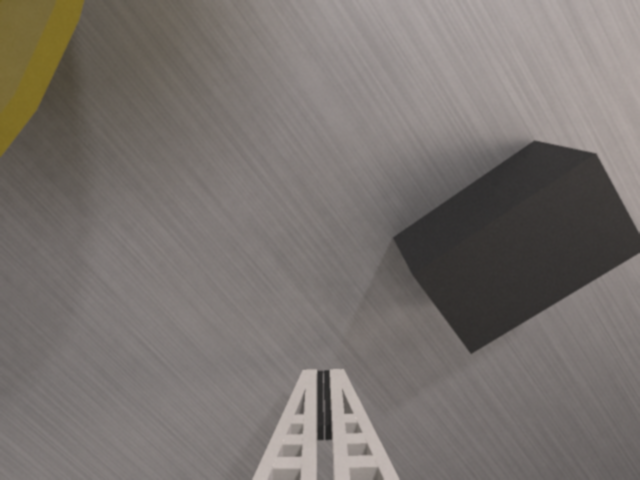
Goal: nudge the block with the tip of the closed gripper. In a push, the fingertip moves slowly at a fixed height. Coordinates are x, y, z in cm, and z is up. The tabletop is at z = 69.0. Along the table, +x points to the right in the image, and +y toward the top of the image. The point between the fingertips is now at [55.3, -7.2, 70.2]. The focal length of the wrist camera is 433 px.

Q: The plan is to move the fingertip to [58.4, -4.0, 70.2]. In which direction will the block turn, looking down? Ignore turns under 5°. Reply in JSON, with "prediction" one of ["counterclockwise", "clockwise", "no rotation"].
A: {"prediction": "no rotation"}

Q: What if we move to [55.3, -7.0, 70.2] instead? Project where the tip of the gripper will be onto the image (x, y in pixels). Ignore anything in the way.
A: [323, 373]

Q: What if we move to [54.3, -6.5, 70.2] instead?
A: [288, 358]

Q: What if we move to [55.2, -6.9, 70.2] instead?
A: [320, 368]
